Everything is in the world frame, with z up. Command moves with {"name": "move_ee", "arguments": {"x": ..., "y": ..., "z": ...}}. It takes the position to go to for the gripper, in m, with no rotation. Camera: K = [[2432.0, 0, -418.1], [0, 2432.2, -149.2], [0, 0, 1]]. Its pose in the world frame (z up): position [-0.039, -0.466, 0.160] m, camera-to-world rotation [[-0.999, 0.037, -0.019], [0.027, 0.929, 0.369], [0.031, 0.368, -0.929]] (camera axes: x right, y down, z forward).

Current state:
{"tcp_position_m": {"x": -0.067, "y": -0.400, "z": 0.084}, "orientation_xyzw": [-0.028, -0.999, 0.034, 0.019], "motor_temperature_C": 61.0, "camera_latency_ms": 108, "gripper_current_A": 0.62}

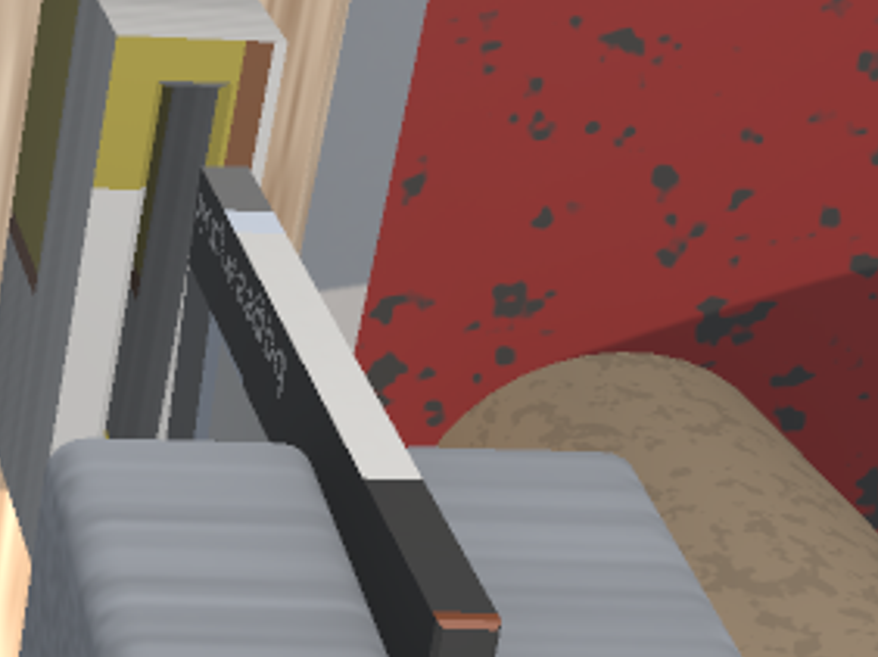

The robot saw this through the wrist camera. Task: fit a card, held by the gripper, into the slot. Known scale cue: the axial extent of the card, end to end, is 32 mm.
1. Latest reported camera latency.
108 ms
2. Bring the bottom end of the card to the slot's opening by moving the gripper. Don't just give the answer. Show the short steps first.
Now at {"x": -0.067, "y": -0.400, "z": 0.084}
Move by {"x": 0.000, "y": 0.000, "z": -0.007}
x: -0.067 + 0.000 = -0.067
y: -0.400 + 0.000 = -0.400
z: 0.084 - 0.007 = 0.077
Answer: {"name": "move_ee", "arguments": {"x": -0.067, "y": -0.400, "z": 0.077}}
